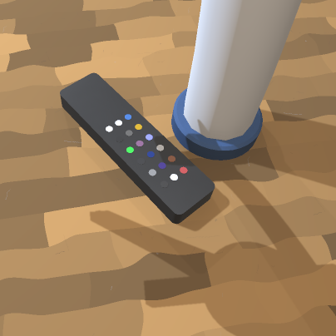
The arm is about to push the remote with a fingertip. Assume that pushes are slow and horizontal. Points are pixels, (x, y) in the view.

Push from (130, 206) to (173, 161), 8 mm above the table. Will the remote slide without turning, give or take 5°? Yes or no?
No
